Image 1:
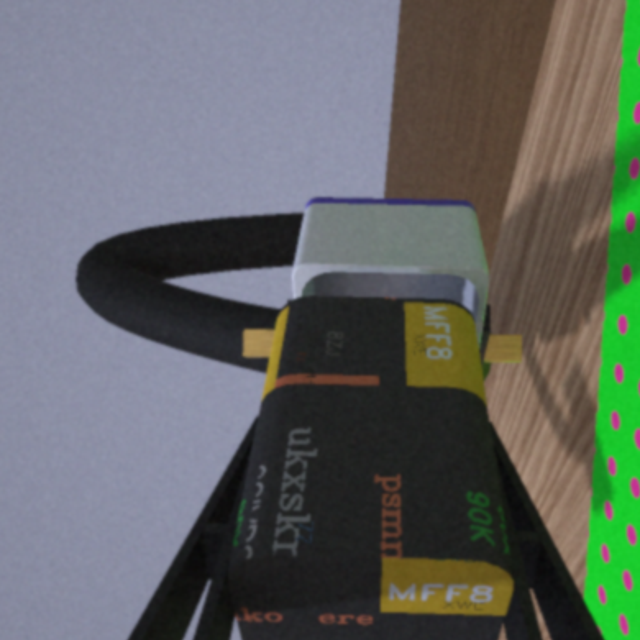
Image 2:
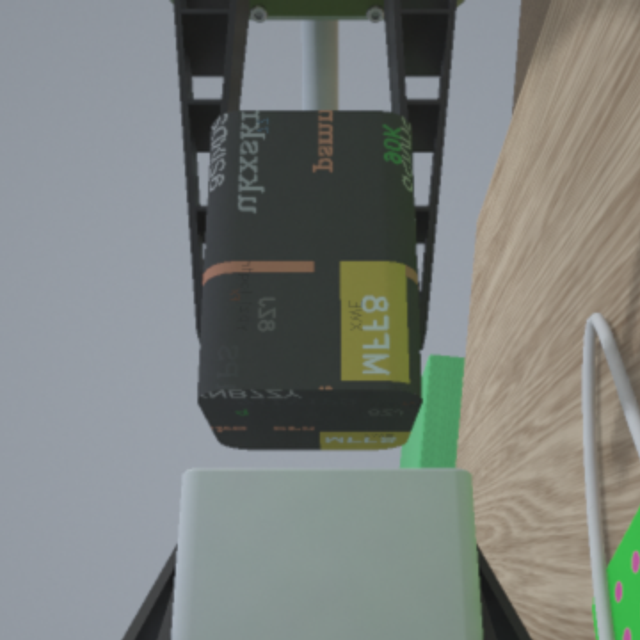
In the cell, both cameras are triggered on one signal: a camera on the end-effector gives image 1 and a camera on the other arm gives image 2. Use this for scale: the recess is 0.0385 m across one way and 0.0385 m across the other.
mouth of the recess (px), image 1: (388, 344)
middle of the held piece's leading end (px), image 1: (374, 370)
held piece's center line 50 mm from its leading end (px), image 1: (369, 607)
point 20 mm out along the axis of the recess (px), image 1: (388, 405)
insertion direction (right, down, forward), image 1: [0.02, -0.61, 0.79]
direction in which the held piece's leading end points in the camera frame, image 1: [0.02, -0.65, 0.76]
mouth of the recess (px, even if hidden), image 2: (327, 502)
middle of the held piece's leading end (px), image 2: (311, 424)
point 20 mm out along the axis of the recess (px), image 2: (327, 392)
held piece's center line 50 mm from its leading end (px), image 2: (312, 188)
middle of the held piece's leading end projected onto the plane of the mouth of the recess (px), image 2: (310, 511)
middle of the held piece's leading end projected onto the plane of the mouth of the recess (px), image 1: (376, 322)
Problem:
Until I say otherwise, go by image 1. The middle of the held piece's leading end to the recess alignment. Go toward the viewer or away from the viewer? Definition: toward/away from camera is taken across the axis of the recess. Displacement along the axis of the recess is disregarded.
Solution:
away
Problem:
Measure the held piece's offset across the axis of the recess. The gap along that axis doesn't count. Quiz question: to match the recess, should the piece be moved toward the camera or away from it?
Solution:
Away from it
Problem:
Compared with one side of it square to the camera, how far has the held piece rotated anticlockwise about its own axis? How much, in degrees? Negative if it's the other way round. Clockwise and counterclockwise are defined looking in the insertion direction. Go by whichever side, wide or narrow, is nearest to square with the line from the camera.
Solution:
0.0
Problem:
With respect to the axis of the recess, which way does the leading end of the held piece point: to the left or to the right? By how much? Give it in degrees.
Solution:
right, 0.1 deg
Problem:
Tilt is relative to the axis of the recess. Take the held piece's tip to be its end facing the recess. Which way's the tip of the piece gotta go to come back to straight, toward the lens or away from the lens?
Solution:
Away
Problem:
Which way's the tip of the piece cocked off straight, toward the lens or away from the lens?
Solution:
Toward
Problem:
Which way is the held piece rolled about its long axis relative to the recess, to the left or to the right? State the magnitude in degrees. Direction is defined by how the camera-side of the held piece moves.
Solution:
0.0 deg
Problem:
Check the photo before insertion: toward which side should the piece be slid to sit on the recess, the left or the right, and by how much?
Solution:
The right, 2.8 mm
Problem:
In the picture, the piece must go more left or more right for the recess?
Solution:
More right
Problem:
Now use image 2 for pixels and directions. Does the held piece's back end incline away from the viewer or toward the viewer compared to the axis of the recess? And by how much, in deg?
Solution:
toward, 3.0 deg
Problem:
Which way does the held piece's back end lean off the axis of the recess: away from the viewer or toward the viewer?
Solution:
toward
